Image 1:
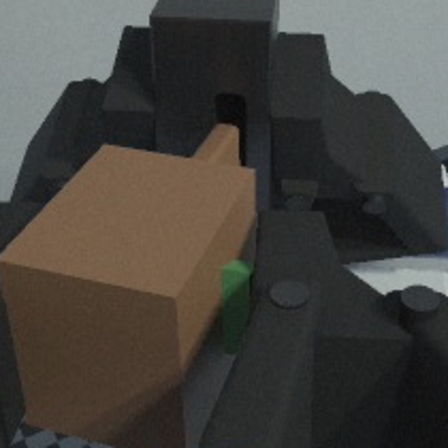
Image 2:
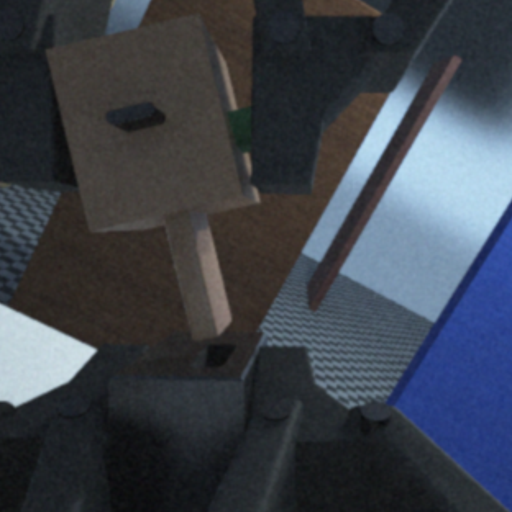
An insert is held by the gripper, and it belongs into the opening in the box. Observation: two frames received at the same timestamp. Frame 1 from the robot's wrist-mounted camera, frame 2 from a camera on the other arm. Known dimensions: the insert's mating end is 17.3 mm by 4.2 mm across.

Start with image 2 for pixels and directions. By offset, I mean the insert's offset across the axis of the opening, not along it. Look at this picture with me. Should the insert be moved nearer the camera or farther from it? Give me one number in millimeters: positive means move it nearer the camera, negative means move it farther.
-2 mm
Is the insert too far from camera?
No
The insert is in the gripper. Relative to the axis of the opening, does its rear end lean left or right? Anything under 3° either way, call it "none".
left
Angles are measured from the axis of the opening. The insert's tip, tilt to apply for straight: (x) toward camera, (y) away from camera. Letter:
y
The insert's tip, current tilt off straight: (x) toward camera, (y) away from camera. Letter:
x
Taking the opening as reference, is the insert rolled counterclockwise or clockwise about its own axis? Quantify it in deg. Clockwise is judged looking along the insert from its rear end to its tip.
counterclockwise, 1°
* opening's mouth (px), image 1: (229, 139)
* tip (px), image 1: (228, 165)
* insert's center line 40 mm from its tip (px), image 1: (123, 323)
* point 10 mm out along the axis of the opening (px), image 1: (223, 170)
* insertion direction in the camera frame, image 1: [0.03, -0.45, 0.89]
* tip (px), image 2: (214, 330)
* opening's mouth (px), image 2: (214, 354)
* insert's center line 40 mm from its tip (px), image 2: (158, 102)
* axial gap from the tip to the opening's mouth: 5 mm
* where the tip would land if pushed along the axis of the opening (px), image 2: (214, 357)
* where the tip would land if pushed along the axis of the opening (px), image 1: (231, 151)
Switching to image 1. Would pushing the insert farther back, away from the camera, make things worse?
Yes
